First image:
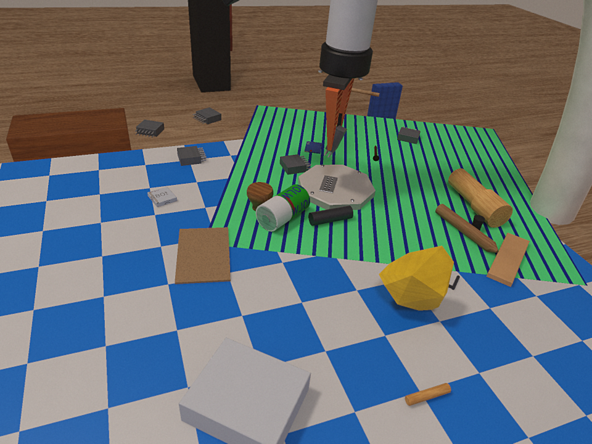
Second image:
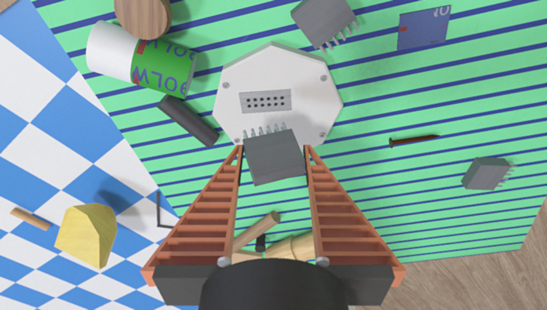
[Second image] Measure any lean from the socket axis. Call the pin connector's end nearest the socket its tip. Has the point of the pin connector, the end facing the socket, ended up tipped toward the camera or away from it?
Toward the camera
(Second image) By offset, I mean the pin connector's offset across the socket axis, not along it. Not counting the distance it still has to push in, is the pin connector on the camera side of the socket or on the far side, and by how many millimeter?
On the camera side, 5.2 mm.
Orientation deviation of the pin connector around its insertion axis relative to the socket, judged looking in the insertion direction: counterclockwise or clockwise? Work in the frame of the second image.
clockwise
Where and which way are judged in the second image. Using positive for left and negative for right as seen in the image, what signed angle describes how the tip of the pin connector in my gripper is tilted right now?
18°
